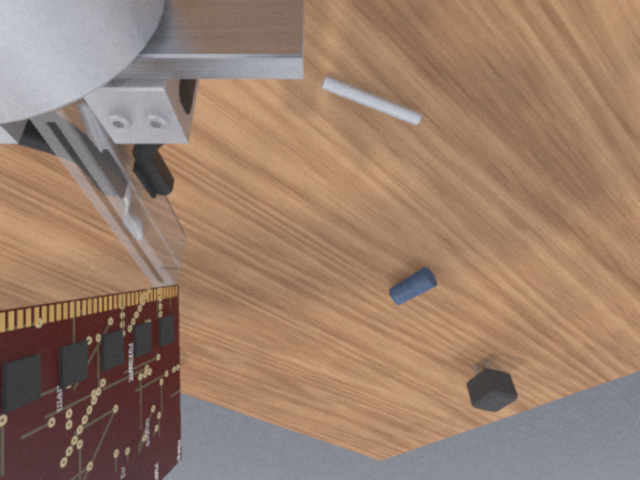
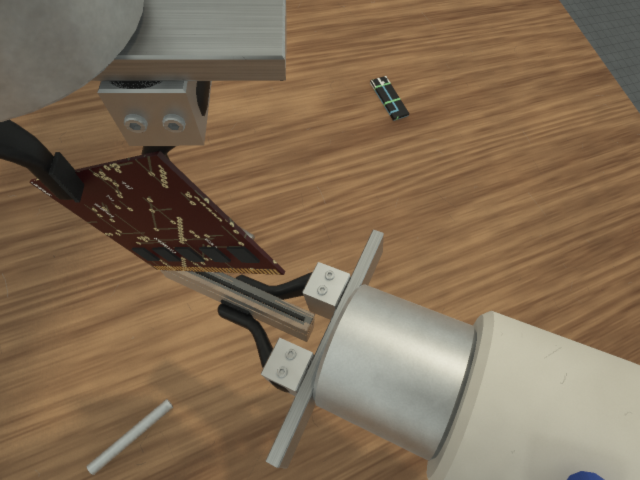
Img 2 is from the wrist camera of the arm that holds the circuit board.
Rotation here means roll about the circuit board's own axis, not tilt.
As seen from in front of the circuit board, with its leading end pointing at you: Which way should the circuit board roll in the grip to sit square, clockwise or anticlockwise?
clockwise
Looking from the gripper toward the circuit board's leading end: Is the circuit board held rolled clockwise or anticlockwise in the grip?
clockwise
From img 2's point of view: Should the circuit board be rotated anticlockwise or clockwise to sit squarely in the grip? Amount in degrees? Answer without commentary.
anticlockwise, 22°
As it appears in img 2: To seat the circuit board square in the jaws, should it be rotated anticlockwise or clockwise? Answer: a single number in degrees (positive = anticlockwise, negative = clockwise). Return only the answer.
+22
